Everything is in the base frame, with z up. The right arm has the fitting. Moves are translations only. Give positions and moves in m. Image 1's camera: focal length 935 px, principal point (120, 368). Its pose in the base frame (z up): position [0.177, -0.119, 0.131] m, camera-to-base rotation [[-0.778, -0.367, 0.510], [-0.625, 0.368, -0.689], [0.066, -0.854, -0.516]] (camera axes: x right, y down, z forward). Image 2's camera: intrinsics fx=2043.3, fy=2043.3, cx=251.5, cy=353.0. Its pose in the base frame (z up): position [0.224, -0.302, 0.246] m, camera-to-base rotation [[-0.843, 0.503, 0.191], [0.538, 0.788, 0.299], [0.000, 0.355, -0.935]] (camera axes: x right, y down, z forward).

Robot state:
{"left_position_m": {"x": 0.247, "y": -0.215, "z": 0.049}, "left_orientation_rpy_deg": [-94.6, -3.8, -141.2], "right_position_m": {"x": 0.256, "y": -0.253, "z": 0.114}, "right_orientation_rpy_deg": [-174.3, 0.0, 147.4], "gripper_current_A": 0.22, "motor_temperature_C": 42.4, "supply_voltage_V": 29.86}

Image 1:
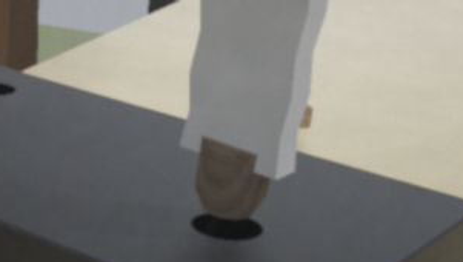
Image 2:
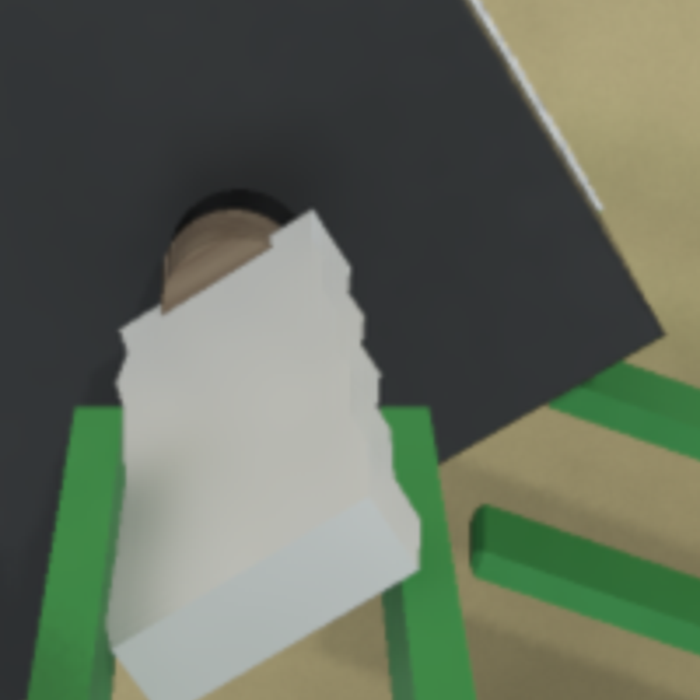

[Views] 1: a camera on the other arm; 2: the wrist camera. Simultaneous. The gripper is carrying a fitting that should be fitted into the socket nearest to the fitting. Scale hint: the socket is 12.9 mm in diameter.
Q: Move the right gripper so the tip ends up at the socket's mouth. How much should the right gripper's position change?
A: {"x": -0.001, "y": 0.000, "z": -0.003}

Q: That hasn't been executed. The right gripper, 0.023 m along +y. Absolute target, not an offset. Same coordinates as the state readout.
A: {"x": 0.256, "y": -0.230, "z": 0.114}
